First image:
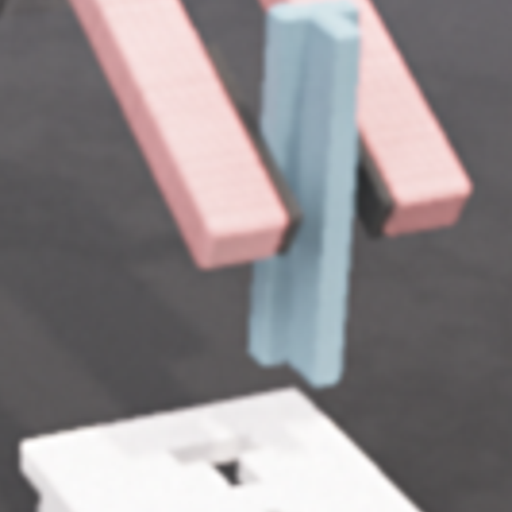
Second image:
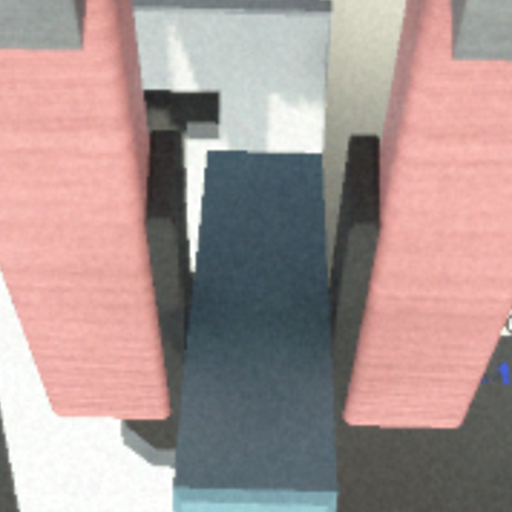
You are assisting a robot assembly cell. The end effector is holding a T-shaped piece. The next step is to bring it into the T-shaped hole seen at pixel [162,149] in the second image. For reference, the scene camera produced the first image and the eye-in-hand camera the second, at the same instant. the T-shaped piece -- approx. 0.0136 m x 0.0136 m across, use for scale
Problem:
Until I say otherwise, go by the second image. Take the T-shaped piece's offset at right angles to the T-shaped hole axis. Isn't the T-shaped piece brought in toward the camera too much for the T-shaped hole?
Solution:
Yes

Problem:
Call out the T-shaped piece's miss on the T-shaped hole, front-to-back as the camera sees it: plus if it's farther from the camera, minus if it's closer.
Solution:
-2 mm

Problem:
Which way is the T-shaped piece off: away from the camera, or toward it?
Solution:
toward

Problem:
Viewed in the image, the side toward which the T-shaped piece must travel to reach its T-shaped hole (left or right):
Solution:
Left

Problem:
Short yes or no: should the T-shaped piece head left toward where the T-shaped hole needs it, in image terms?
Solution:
Yes
